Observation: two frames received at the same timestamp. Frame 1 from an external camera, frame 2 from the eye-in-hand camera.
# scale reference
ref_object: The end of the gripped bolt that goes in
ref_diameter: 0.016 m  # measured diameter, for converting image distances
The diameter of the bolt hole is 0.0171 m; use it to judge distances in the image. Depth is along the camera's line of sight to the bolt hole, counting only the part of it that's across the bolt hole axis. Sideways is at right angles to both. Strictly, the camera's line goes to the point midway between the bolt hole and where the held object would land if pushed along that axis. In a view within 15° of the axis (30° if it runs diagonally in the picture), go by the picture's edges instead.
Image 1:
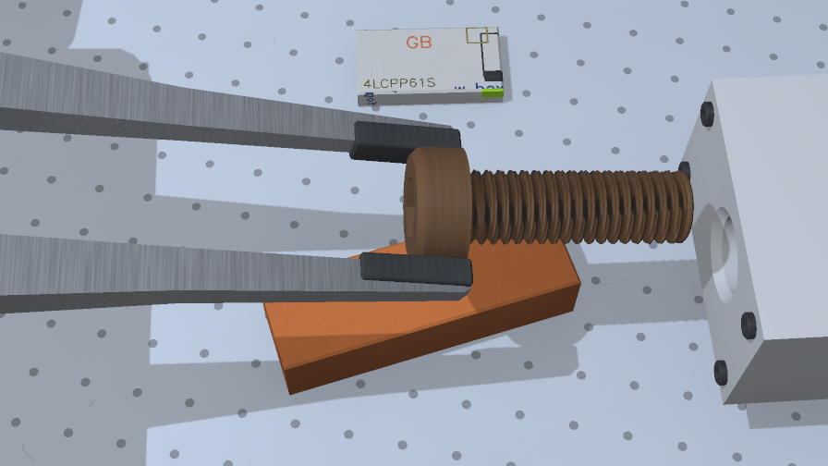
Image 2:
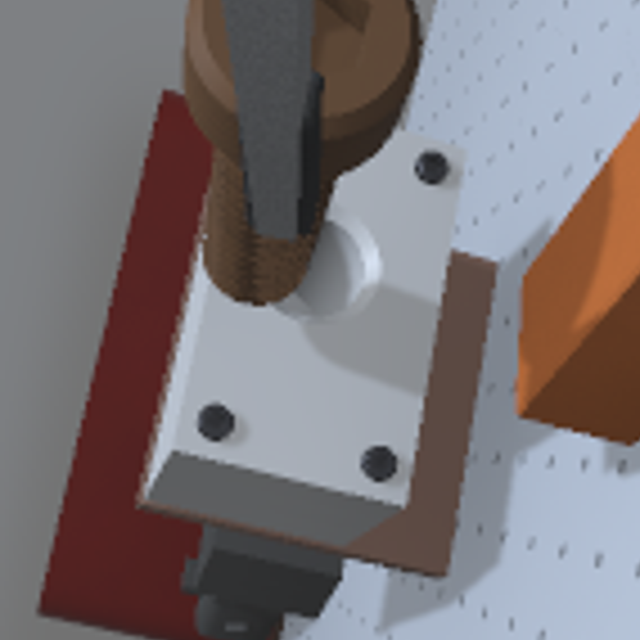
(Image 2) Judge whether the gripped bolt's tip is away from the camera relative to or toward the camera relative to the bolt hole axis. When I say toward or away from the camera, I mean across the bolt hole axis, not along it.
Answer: toward

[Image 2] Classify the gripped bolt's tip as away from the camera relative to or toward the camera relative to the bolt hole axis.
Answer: toward

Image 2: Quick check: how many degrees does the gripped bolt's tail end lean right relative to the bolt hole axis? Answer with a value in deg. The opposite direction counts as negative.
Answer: -6
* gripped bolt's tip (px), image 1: (681, 207)
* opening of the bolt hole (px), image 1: (723, 255)
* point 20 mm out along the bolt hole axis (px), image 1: (632, 260)
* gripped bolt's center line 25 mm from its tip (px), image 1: (567, 207)
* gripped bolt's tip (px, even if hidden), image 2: (255, 257)
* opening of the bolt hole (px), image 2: (315, 261)
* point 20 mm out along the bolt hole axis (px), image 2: (349, 207)
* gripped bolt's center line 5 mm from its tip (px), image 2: (258, 243)
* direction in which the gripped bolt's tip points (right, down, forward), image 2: [-0.12, 0.23, 0.97]
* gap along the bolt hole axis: 0.010 m
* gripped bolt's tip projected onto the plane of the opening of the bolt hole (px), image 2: (242, 283)
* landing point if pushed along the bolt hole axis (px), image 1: (729, 204)
